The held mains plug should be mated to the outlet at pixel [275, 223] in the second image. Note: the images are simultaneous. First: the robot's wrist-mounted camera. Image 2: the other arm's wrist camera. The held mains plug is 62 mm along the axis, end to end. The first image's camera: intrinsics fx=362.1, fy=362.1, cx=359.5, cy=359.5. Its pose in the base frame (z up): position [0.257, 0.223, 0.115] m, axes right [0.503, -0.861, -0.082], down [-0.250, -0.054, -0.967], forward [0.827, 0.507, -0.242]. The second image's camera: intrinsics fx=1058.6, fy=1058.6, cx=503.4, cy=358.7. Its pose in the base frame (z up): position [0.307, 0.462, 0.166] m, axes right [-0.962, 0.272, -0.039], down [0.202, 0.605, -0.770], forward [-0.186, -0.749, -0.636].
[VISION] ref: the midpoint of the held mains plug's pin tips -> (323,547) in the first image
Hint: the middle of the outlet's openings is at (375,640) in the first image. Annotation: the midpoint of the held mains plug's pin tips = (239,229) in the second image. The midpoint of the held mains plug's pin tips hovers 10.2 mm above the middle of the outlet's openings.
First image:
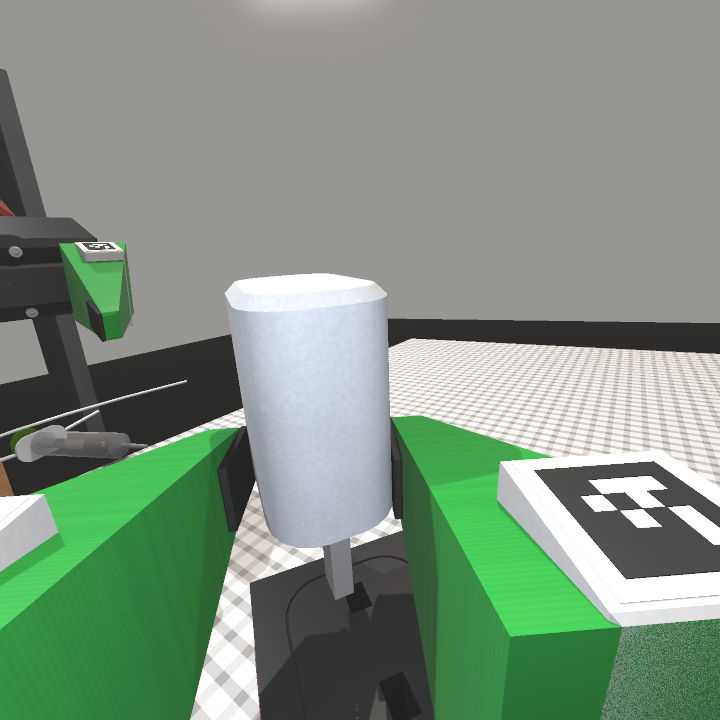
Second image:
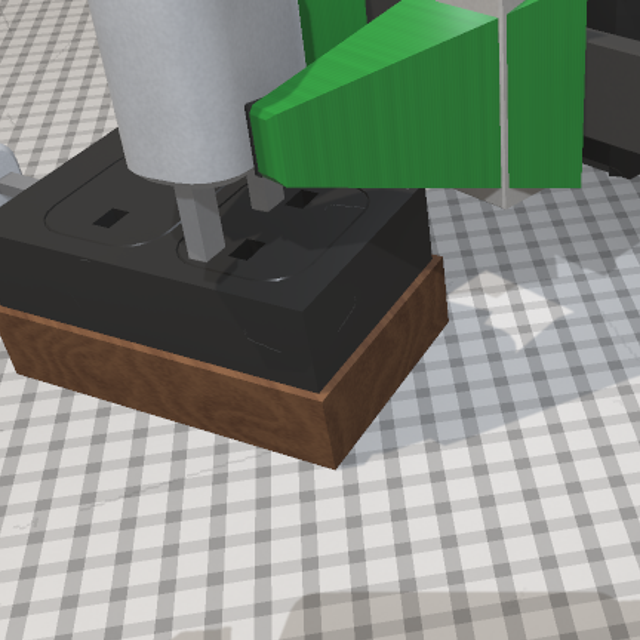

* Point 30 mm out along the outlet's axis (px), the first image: (363,512)
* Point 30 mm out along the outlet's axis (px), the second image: (249,97)
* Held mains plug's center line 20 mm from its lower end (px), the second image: (222,136)
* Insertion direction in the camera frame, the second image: [0.04, 0.77, 0.64]
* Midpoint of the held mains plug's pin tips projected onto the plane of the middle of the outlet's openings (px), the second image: (249,270)
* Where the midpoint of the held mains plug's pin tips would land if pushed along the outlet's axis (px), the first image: (328,582)
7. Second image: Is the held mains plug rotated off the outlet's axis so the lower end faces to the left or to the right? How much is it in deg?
2° left
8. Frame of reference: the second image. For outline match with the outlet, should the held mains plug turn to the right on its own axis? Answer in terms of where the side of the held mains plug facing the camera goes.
No
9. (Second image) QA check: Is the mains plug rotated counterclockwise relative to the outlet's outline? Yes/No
Yes
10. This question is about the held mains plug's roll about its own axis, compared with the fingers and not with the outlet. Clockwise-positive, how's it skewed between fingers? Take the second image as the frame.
-20°
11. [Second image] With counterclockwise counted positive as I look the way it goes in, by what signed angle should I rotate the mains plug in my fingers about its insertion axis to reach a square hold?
-20°
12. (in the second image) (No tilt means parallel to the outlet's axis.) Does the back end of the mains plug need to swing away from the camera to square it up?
No
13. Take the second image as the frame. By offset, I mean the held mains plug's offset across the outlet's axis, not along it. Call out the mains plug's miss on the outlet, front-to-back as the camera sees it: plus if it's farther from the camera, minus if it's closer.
-17 mm
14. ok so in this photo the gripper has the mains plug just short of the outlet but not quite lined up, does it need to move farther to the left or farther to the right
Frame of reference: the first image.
farther to the right
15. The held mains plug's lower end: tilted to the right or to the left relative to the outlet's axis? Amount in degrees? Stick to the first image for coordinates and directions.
1° left
